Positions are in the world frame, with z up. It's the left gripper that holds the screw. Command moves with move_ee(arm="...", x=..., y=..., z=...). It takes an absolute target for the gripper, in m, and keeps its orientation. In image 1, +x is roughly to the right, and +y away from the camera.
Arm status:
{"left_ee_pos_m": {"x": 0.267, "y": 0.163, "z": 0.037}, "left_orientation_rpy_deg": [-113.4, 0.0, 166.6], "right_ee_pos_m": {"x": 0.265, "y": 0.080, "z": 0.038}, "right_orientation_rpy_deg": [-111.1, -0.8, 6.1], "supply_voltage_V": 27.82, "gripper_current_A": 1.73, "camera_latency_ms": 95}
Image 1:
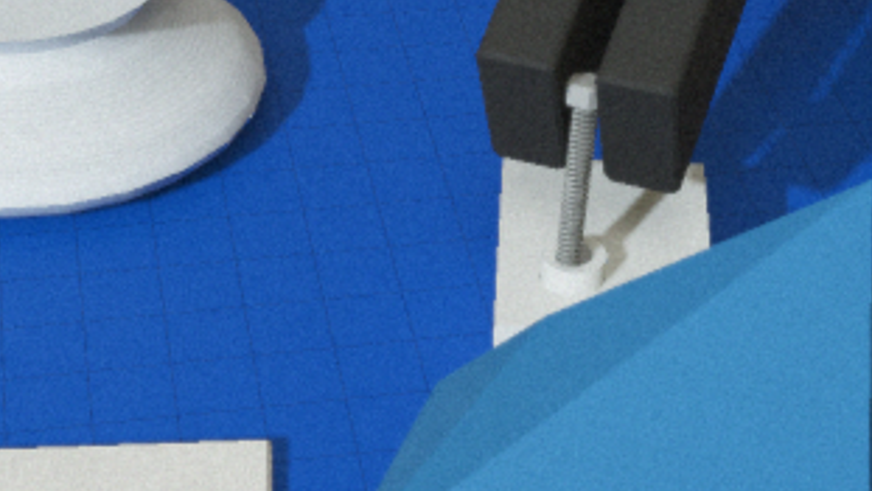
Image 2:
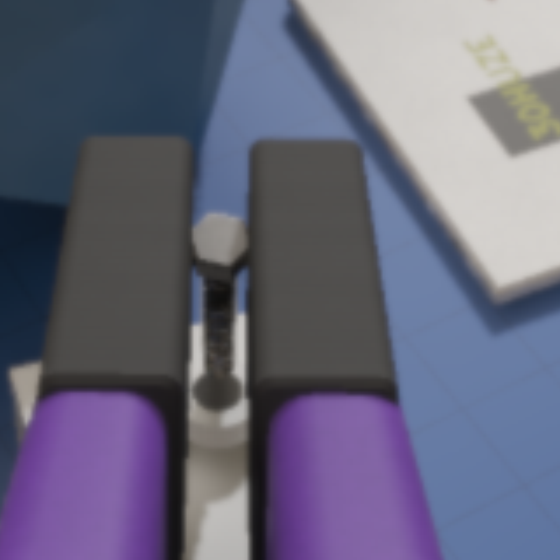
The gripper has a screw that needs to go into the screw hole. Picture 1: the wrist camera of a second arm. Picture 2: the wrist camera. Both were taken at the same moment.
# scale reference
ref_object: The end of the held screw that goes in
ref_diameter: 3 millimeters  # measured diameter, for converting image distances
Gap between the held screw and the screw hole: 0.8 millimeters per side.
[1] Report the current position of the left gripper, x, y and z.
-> {"x": 0.267, "y": 0.163, "z": 0.037}
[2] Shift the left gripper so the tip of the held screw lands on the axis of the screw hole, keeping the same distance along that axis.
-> move_ee(arm="left", x=0.268, y=0.165, z=0.037)
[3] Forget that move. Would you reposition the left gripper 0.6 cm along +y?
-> move_ee(arm="left", x=0.267, y=0.169, z=0.037)
